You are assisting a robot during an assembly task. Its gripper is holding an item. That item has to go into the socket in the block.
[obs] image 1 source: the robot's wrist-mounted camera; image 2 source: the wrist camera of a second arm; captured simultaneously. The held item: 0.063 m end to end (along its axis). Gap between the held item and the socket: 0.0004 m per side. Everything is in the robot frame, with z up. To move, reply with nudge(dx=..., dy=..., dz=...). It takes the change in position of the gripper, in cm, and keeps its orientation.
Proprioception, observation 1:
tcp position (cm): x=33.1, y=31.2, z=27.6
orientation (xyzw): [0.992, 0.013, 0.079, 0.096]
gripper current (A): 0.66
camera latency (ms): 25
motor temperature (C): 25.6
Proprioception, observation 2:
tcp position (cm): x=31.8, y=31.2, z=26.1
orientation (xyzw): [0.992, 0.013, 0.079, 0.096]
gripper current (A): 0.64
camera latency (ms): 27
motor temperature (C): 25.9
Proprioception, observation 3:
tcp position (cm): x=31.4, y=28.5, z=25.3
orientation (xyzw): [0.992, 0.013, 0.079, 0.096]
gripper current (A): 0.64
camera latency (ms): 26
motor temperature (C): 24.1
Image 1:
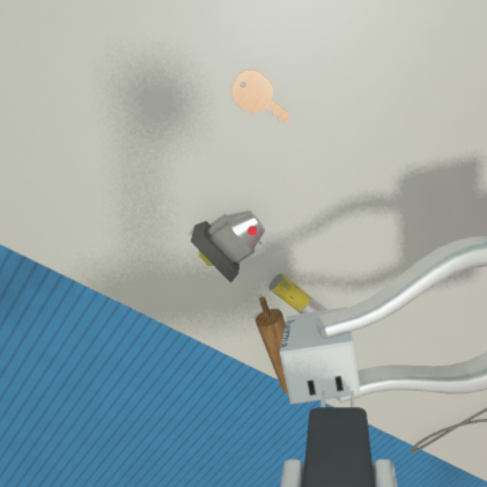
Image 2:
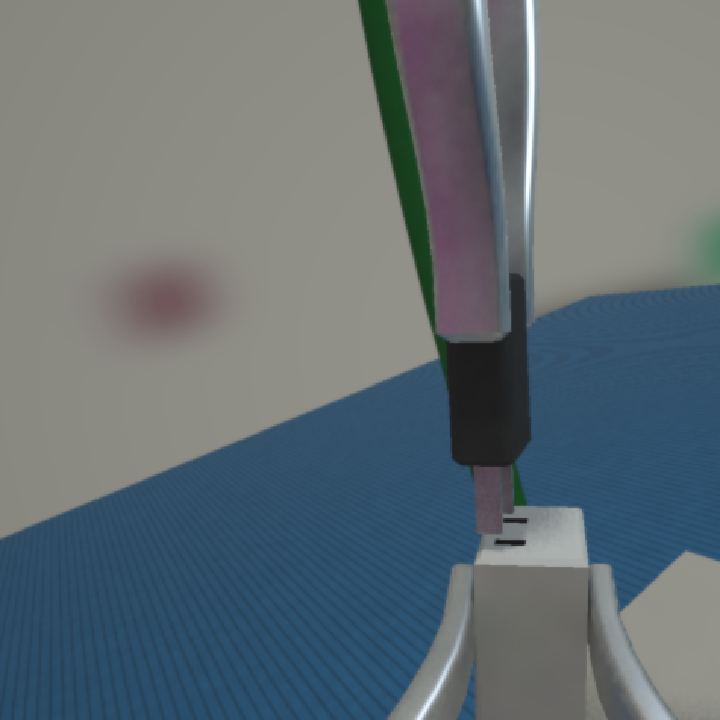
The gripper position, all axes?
x=31.4, y=28.5, z=25.3

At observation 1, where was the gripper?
x=33.1, y=31.2, z=27.6

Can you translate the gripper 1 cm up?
nudge(dx=0.0, dy=0.0, dz=1.0)
